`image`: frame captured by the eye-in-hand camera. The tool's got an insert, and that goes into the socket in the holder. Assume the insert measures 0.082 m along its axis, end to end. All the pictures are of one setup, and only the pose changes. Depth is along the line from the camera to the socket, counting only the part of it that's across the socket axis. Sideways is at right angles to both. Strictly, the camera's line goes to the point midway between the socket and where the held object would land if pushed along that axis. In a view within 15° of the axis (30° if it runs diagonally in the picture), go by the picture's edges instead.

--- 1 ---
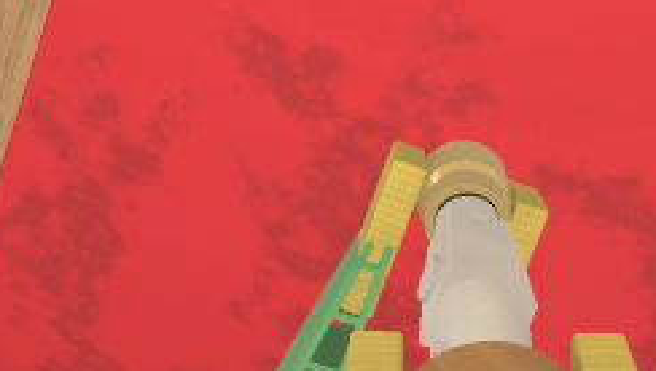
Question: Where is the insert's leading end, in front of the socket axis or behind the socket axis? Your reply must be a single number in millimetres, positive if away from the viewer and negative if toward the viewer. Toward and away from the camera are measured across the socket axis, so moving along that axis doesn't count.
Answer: 0
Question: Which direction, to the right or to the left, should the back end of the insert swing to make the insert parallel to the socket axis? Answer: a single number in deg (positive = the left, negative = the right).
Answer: 0
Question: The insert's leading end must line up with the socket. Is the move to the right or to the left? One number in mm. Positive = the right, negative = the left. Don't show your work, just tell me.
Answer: 0
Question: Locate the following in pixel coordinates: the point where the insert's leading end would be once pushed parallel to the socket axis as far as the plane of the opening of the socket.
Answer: (466, 222)
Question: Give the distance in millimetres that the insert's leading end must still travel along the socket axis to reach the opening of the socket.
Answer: 1 mm

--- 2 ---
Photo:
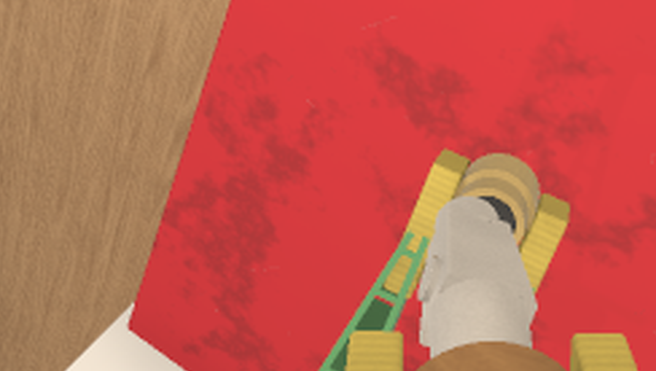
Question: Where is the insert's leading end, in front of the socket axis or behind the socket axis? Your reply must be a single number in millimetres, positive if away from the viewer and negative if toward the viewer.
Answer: -12
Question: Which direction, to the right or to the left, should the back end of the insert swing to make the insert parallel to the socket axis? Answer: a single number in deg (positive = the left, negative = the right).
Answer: 14
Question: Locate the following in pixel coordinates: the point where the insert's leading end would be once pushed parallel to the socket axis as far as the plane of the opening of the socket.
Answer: (488, 176)
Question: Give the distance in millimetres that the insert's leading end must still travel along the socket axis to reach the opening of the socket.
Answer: 30 mm

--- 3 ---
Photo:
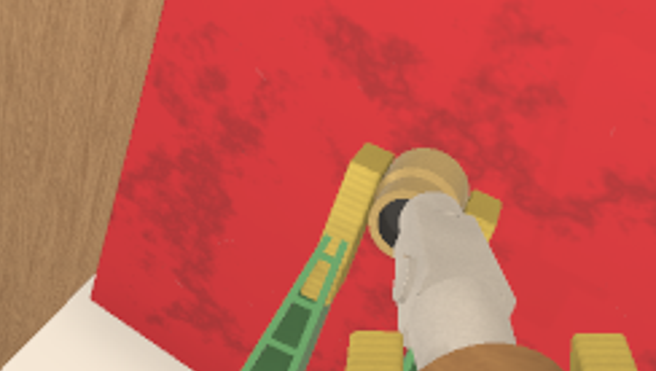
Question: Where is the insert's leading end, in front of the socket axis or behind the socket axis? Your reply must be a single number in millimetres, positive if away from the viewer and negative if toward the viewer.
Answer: -10
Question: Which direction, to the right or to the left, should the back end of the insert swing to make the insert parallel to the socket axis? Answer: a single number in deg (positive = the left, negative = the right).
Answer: 18
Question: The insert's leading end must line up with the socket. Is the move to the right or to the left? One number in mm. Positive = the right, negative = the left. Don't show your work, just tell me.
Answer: -4
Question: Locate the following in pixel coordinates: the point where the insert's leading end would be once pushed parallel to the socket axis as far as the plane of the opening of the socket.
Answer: (439, 201)
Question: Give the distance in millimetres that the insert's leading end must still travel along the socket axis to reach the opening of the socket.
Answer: 9 mm

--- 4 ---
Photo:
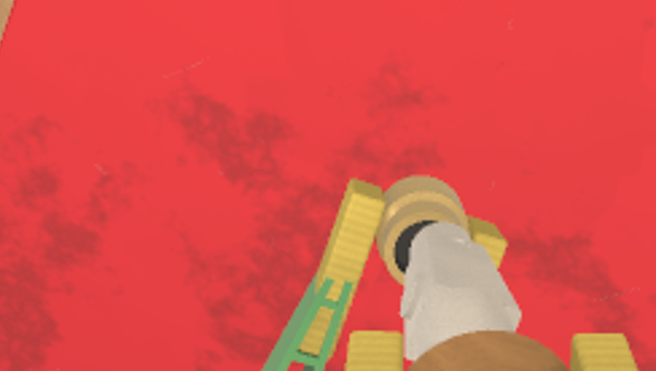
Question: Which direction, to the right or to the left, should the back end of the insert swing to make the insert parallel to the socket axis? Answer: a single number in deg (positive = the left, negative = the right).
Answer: 0
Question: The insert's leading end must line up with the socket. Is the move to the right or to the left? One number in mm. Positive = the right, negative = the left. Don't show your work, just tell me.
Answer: -3
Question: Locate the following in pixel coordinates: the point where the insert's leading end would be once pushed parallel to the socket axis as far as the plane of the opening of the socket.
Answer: (441, 251)
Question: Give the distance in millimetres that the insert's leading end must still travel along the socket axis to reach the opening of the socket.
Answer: 0 mm

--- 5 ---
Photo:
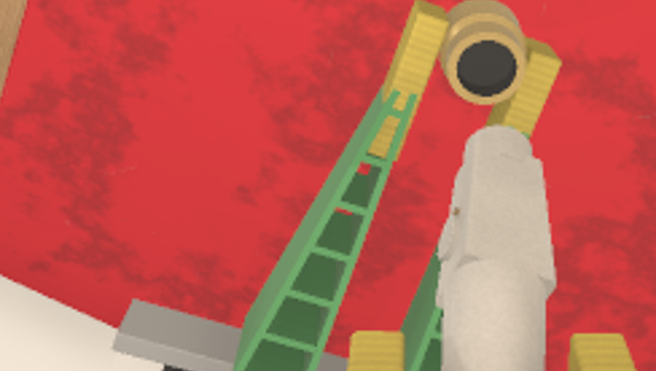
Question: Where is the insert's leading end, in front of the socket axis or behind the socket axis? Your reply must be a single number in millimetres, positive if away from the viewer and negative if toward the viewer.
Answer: 7
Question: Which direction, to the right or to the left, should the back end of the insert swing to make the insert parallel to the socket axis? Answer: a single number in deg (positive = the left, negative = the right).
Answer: -9
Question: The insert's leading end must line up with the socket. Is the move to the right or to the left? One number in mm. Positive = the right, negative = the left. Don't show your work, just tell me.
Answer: 1
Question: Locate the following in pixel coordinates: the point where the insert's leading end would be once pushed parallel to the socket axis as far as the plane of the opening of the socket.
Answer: (486, 94)
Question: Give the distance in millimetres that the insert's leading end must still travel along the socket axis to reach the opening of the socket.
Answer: 30 mm

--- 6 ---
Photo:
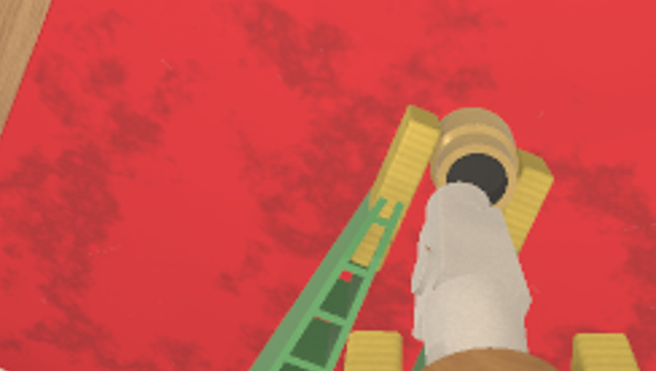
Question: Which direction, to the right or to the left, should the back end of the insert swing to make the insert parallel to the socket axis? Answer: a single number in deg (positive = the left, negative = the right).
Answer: 1
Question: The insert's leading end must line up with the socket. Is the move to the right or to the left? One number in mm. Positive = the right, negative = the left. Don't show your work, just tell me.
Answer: 5
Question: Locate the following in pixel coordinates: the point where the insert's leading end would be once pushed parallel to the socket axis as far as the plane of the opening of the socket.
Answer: (455, 184)
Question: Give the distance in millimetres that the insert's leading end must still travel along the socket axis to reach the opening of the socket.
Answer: 14 mm

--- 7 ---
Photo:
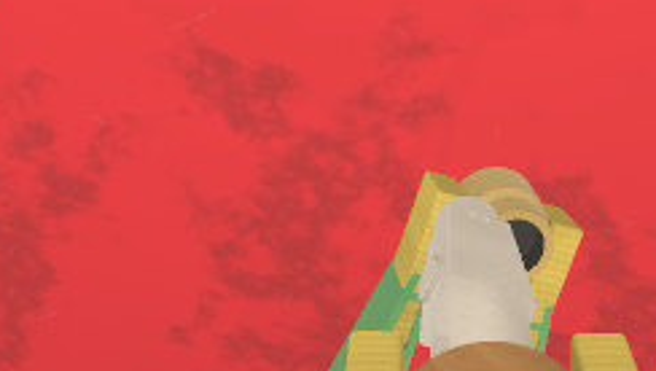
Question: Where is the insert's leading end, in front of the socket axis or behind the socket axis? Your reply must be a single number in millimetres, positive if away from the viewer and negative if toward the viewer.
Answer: -13
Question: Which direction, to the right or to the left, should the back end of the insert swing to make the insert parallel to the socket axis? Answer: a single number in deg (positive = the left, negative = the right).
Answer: -8
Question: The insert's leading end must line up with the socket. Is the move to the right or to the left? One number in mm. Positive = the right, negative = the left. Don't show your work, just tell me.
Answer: 7
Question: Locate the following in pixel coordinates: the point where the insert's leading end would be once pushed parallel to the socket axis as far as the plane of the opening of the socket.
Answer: (463, 217)
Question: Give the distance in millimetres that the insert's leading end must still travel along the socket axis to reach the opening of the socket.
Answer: 4 mm

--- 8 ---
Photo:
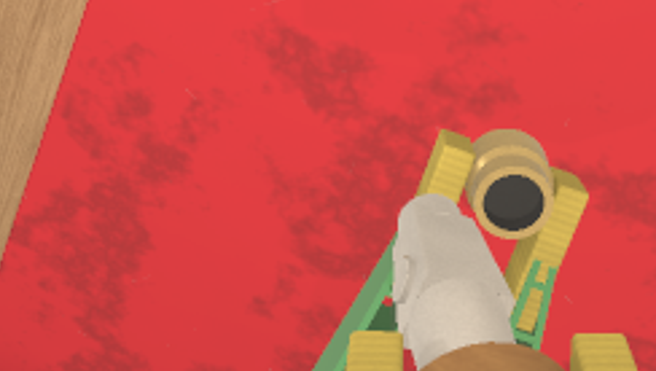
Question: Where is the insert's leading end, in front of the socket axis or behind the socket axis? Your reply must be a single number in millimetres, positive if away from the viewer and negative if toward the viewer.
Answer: -5
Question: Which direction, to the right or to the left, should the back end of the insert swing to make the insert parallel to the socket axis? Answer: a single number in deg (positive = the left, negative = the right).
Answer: 6
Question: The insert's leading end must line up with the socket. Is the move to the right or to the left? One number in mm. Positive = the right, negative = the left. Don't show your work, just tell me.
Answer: 20
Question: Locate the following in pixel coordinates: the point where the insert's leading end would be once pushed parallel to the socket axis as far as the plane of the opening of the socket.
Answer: (428, 194)
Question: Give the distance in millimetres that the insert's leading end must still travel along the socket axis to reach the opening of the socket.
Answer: 15 mm
